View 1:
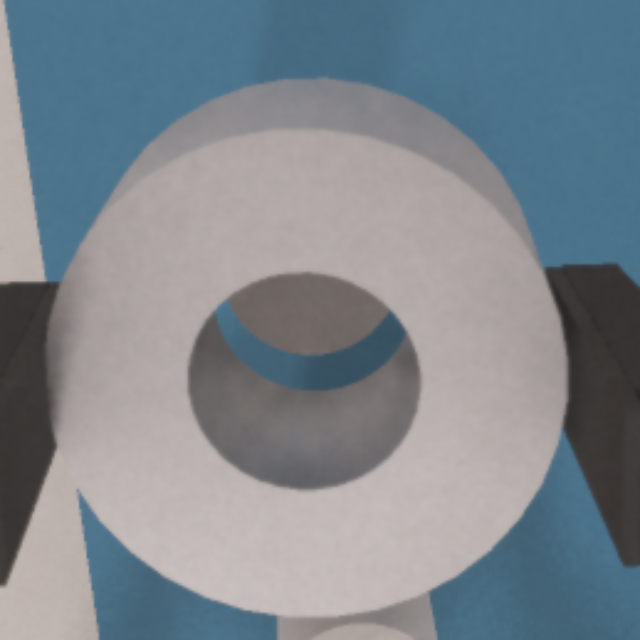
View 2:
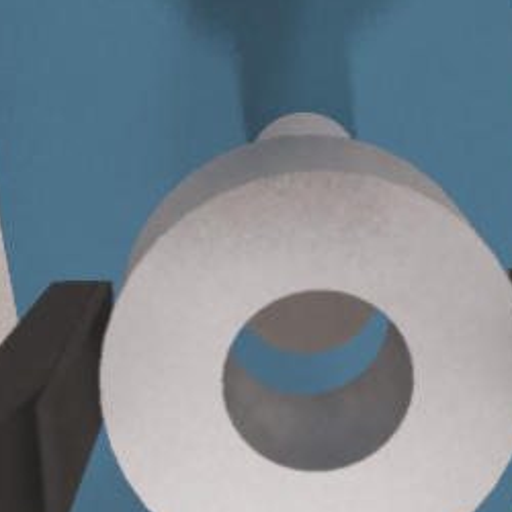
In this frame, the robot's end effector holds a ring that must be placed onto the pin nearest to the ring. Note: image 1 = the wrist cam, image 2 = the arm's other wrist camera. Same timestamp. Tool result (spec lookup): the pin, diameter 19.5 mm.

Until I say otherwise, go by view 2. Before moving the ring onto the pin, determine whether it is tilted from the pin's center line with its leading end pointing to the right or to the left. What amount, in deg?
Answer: Left, 3 degrees
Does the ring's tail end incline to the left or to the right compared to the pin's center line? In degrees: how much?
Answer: Right, 3 degrees
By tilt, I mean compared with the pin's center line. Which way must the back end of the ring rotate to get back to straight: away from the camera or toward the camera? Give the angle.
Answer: Away from the camera, 3°
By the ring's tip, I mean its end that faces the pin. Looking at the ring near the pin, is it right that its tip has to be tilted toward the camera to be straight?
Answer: Yes
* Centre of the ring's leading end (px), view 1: [313, 297]
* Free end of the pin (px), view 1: [311, 268]
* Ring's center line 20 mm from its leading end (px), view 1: [304, 378]
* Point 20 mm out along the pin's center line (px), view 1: [313, 326]
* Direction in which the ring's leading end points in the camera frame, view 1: [0.04, -0.23, 0.97]
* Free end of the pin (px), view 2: [306, 284]
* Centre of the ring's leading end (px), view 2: [306, 316]
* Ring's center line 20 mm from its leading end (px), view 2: [317, 378]
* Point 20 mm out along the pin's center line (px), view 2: [307, 348]
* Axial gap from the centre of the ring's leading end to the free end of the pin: 11 mm
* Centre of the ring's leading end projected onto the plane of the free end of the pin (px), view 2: [305, 284]
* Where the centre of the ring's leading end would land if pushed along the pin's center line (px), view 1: [312, 268]
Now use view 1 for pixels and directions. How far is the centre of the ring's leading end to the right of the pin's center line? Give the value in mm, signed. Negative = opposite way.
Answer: 0
